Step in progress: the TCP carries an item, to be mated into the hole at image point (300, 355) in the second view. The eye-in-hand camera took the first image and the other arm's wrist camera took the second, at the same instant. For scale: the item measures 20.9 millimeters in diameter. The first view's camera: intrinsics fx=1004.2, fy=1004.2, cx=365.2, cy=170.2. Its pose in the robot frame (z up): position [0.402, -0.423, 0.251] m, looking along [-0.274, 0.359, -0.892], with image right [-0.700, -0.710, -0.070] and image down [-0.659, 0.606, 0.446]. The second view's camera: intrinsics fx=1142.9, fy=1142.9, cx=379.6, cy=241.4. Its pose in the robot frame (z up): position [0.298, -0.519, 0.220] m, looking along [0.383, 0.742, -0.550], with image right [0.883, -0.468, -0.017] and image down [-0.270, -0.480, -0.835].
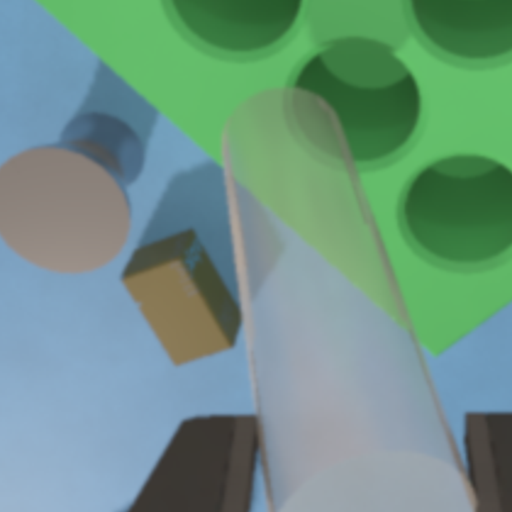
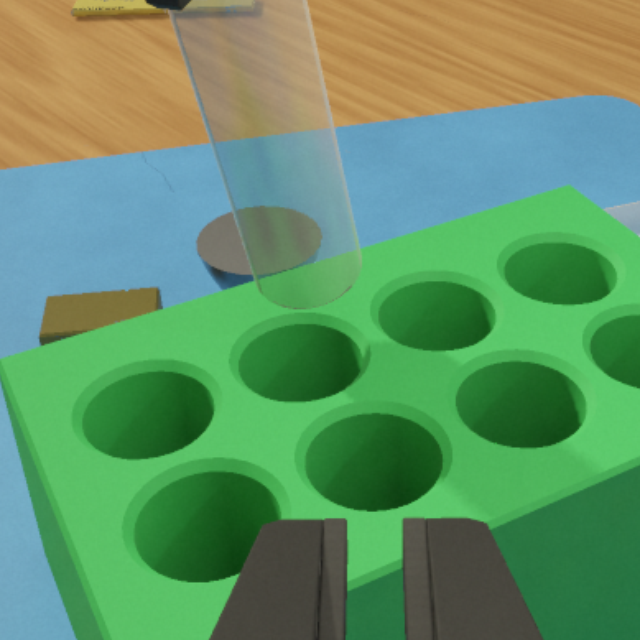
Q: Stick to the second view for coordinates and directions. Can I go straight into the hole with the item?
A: No. Swing the item's rear end 8° right and 12° farther from the camera, pivoting on its tip. Move the item 2.8 mm left and 11.7 mm closer to the camera. Then push it straight in.
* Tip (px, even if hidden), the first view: x=282, y=140
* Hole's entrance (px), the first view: x=355, y=107
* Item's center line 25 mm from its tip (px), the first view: x=300, y=215
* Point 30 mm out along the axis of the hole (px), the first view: x=340, y=183
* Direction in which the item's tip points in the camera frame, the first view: [-0.18, -0.48, 0.86]
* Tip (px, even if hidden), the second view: x=309, y=270
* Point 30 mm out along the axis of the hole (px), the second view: x=290, y=220
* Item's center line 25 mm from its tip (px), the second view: x=283, y=176
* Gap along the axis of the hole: 11.1 mm
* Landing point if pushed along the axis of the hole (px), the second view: x=311, y=316
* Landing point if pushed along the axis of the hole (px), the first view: x=290, y=114
